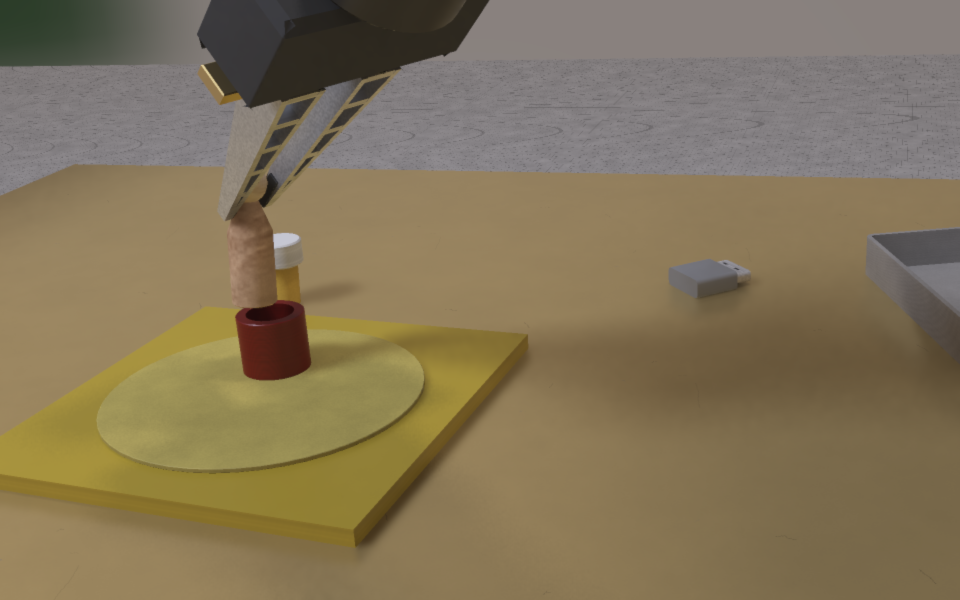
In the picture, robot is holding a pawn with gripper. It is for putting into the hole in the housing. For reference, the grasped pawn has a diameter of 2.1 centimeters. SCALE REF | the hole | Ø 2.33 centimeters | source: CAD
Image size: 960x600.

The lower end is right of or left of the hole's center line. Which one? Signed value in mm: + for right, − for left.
-6.2
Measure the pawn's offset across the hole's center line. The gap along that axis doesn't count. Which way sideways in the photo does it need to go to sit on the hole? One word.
right
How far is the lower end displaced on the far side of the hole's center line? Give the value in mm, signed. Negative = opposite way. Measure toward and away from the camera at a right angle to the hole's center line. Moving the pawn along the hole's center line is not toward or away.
-5.9
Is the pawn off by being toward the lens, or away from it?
Toward the lens, 5.9 mm.
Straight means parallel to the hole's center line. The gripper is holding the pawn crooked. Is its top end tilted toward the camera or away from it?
away
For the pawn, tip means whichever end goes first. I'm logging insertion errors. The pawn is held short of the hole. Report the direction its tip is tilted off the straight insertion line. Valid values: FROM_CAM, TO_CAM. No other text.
TO_CAM
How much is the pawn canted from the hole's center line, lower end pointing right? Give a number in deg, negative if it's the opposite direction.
-4
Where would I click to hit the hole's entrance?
(269,312)
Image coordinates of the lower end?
(254,301)
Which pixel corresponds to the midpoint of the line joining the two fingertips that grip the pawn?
(244,208)
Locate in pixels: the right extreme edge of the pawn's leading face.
(276,300)
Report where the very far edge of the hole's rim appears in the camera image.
(268,304)
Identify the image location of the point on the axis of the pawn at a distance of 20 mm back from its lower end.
(252,260)
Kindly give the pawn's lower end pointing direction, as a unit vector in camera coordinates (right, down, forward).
[0.01, 0.96, 0.29]
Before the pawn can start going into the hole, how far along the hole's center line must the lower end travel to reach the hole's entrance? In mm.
8.2 mm
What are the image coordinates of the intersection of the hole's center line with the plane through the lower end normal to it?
(267,296)
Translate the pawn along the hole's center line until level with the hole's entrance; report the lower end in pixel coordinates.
(257,318)
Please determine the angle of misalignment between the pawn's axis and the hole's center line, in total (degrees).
5
